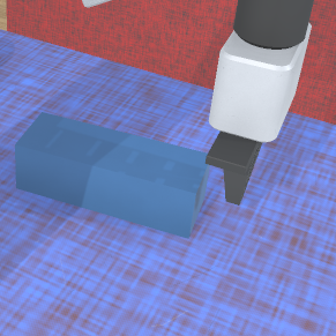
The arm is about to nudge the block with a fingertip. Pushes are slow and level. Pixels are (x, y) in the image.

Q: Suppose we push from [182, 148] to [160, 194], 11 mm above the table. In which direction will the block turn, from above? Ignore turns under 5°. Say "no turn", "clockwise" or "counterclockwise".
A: clockwise
